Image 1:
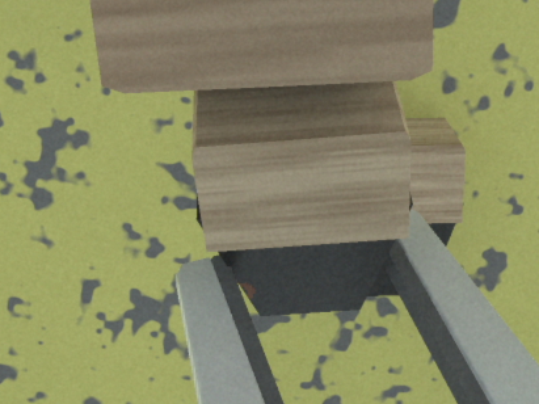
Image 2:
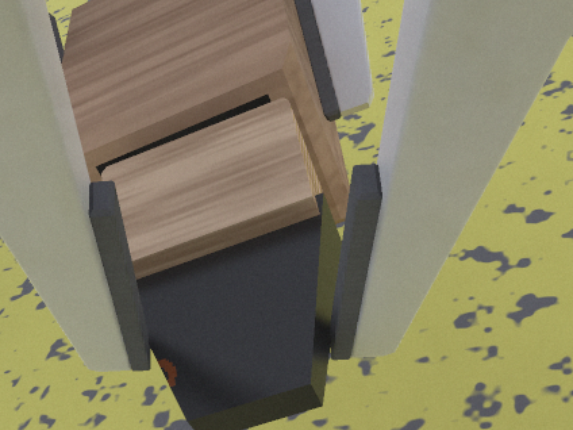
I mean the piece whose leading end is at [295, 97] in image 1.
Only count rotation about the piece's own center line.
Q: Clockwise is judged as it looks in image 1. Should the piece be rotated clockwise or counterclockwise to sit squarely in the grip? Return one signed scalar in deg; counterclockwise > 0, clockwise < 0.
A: 18
